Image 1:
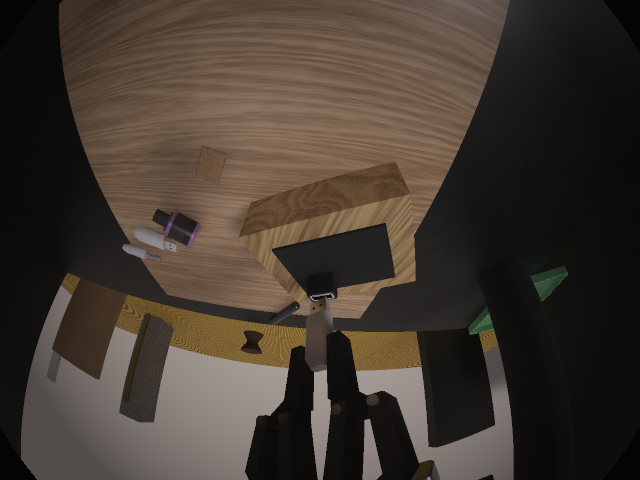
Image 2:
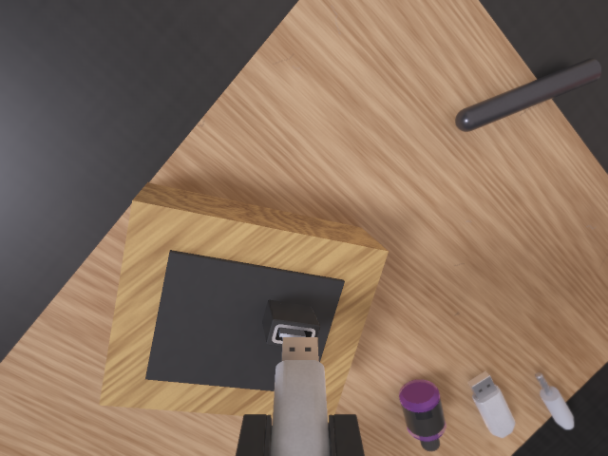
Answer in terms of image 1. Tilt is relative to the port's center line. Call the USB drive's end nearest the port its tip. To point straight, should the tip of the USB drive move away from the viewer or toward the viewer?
toward

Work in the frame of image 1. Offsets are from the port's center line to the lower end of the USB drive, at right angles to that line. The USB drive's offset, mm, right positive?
-1.5 mm

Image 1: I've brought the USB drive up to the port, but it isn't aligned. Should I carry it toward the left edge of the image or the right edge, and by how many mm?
The right edge, 1.5 mm

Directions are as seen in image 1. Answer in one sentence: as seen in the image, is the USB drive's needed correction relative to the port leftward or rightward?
Its needed correction is rightward.

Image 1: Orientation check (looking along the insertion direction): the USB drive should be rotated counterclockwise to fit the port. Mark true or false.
False

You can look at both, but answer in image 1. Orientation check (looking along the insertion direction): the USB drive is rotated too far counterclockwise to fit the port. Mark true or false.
True

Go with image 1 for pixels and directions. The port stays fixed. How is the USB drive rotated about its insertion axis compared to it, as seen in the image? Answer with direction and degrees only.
counterclockwise 16 degrees
